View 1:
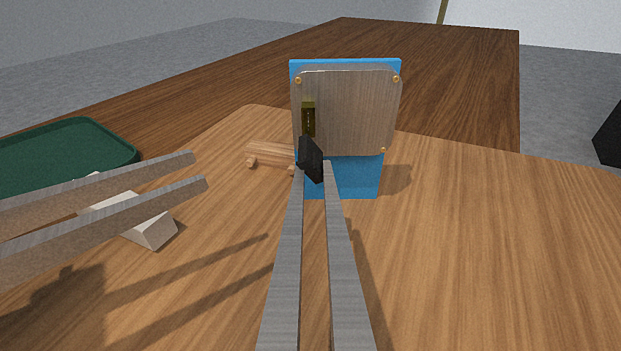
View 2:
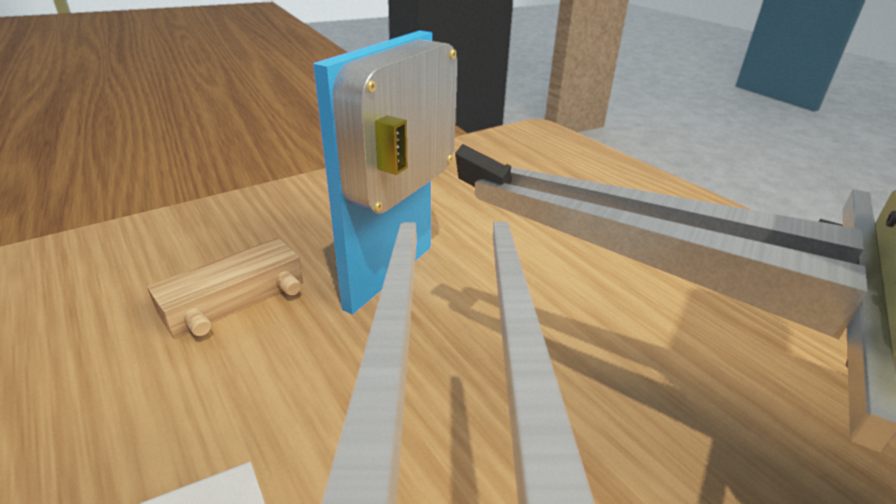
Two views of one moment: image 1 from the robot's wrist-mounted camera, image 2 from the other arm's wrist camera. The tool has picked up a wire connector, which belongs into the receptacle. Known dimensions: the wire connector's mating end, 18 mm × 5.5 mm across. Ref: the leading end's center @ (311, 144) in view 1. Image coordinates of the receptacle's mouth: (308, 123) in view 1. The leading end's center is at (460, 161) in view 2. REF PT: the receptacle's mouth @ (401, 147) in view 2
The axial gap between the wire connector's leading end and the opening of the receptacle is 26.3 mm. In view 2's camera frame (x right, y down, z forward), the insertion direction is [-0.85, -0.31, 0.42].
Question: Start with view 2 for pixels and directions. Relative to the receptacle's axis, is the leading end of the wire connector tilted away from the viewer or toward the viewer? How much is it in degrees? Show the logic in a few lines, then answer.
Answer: If it were straight, the wire connector would be seen about 64° from end-on
It's seen about 70° from end-on
Its rear end leans 70 - 64 = 6° away from the viewer, so its leading end points toward the viewer
=> toward, 6°

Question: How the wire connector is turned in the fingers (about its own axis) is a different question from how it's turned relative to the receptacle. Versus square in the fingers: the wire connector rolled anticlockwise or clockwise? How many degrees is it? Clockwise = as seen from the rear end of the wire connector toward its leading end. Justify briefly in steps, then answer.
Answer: Across its leading end, its midline runs from (456, 166) to (463, 156)
Square in the fingers, that would run from (456, 163) to (463, 159)
So it's rolled about 31° anticlockwise
=> anticlockwise, 31°

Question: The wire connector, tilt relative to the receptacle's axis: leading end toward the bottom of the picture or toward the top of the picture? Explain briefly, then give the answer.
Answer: Leading end at (460, 161)
10 mm back along its center line: (481, 173)
If it were straight, that would be at (482, 167)
The difference has a component of 5.4 px toward the bottom of the picture
At about 2.69 px/mm, that's 5.4 / 2.69 = 2.0 mm
Its rear end leans asin(2.0 / 10) = 12° that way, so its leading end points toward the top of the picture
=> up

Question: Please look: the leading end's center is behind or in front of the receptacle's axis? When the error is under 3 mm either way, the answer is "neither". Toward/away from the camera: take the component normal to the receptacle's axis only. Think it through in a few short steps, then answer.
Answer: View 2: leading end at (460, 161), receptacle at (401, 147)
View 1: leading end at (311, 144), receptacle at (308, 123)
Let g be the gap along the axis, d the offset away from view 2's camera, and s the offset downward in view 2
s ≈ -0.9 mm
In view 2 it looks 23.0 mm out along the axis: 0.84 g + 0.54 d = 23.0
In view 1 it looks 1.9 mm across the axis (right is positive): 0.9 d - 0.43 s = 1.9
Solving: g = 26.3 mm, d = 1.7 mm
=> neither

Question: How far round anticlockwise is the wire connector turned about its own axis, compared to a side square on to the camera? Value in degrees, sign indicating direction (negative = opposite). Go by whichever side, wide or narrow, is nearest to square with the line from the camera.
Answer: -27

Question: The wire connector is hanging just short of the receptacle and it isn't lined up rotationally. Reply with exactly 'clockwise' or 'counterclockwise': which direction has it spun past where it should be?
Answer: counterclockwise

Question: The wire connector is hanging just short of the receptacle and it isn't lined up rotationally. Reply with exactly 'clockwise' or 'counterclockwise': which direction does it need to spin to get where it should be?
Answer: clockwise
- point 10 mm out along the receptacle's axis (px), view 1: (308, 130)
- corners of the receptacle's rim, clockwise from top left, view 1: (303, 109), (312, 109), (313, 135), (304, 135)
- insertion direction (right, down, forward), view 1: [0.00, -0.62, 0.78]
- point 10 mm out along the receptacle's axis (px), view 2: (421, 153)
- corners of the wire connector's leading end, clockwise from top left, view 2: (462, 142), (465, 168), (457, 178), (454, 153)
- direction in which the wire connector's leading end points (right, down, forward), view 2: [-0.83, -0.49, 0.29]
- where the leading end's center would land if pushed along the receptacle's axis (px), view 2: (403, 146)
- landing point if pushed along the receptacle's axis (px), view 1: (311, 122)
